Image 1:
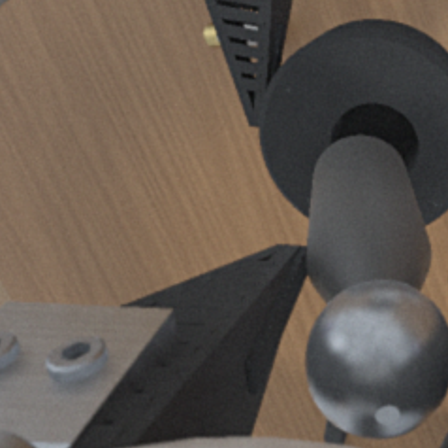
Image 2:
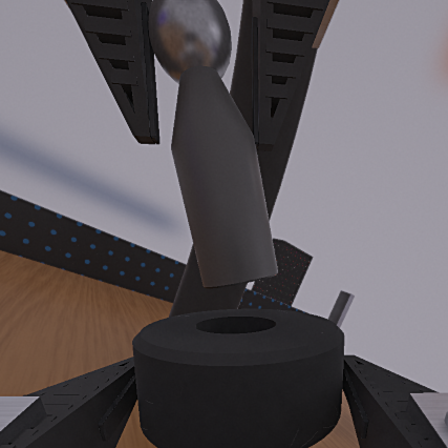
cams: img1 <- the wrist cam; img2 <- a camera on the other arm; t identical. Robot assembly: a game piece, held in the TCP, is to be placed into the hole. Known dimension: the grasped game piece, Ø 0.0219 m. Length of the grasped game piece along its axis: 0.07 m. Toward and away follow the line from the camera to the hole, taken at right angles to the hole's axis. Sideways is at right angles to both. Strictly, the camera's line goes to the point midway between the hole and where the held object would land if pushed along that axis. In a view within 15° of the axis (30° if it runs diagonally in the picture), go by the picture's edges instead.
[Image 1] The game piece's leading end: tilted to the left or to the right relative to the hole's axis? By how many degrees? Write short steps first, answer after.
Leading end at (360, 179)
50 mm back along its center line: (375, 308)
If it were straight, that would be at (313, 310)
The difference has a component of 57.6 px to the right
At about 6.72 px/mm, that's 57.6 / 6.72 = 8.6 mm
Its rear end leans asin(8.6 / 50) = 10° that way, so its leading end points to the left
Final answer: 10° left
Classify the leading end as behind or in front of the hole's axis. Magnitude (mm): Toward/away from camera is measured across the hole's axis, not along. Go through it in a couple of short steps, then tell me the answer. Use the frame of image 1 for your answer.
Image 1: leading end at (360, 179), hole at (374, 146)
Image 2: leading end at (241, 280), hole at (236, 323)
Let g be the gap along the axis, d the offset away from image 1's camera, and s the offset to the right in image 1
s ≈ -0.6 mm
In image 1 it looks 8.2 mm out along the axis: 0.35 g + 0.94 d + 0.01 s = 8.2
In image 2 it looks 12.5 mm out along the axis: 0.98 g + 0.2 d + 0.06 s = 12.5
Solving: g = 11.9 mm, d = 4.3 mm
Final answer: 4.3 mm behind
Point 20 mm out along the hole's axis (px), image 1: (363, 177)
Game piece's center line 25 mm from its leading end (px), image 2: (222, 190)
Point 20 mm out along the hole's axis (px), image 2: (234, 251)
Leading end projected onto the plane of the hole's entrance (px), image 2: (242, 320)
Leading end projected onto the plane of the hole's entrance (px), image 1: (366, 161)
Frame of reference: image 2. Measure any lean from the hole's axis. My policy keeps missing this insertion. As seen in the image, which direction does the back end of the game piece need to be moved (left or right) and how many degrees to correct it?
Right, 10 degrees
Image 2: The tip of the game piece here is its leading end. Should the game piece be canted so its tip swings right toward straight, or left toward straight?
Left
